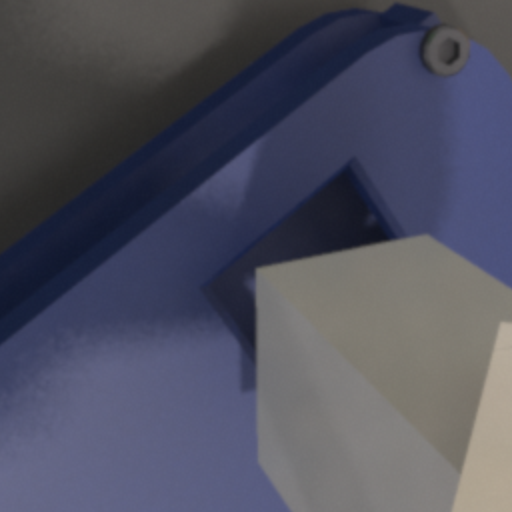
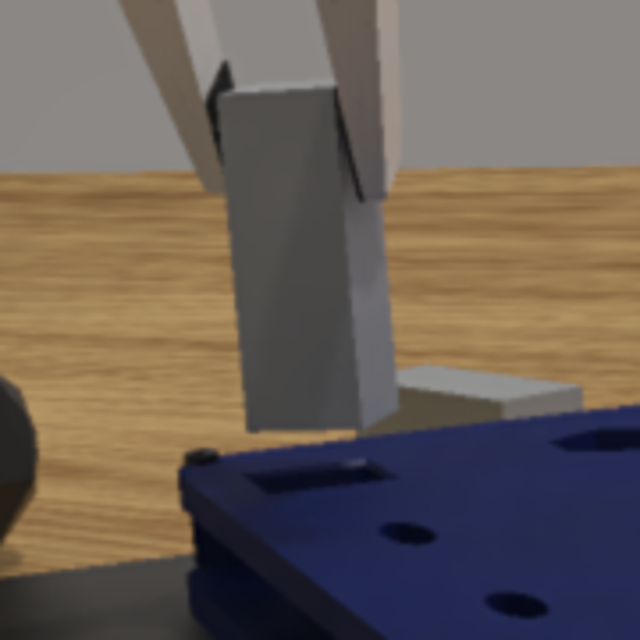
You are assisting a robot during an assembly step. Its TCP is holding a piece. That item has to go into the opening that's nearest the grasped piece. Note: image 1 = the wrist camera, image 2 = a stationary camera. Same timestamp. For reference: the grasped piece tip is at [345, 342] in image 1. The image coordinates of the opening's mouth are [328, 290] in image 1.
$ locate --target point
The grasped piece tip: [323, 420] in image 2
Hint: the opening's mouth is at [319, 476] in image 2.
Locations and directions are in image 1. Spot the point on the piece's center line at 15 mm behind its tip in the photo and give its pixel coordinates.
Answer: [407, 403]
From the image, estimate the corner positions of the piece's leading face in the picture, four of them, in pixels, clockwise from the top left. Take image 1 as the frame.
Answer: [256, 268], [426, 234], [429, 411], [257, 461]
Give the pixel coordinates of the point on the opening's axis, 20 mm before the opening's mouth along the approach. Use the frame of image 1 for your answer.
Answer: [405, 359]
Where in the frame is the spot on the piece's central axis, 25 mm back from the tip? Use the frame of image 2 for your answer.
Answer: [309, 260]
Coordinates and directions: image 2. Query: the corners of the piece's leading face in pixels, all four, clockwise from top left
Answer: [246, 433], [286, 411], [399, 408], [362, 430]
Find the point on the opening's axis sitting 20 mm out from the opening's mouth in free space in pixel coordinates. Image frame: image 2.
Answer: [308, 349]
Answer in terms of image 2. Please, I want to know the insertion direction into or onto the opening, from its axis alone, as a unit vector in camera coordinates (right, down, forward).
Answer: [0.09, 0.99, 0.09]
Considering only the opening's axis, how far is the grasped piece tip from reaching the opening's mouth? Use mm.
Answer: 9.0 mm
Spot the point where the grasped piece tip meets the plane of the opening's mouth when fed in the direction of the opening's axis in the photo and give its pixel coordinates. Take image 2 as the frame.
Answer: [328, 477]
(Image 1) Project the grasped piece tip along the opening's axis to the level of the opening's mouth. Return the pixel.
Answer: [315, 312]
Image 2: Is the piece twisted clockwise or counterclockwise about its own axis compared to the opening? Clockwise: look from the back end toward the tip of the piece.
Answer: clockwise
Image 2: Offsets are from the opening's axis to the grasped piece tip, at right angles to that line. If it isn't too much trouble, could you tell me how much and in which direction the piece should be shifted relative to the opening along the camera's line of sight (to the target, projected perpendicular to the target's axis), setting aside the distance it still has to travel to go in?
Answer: 2.2 mm away from the camera
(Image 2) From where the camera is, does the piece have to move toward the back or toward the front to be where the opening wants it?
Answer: back
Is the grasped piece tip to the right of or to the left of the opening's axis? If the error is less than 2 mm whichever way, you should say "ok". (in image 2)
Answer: ok
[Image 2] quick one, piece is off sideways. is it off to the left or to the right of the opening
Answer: to the right
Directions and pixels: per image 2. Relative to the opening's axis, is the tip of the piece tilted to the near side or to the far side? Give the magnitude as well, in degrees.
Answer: 0.0 degrees
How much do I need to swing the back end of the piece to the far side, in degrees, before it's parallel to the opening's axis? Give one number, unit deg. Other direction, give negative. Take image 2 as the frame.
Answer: 0.0
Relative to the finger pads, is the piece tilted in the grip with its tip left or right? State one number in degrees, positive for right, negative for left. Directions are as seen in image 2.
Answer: 4.7
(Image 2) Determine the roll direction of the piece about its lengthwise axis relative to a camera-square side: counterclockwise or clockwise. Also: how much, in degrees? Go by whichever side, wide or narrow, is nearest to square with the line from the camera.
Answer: clockwise, 19.4 degrees
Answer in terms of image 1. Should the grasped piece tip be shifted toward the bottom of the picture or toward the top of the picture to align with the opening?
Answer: up
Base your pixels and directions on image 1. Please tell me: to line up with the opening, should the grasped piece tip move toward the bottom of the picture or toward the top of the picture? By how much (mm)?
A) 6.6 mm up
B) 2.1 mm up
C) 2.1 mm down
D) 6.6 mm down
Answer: B
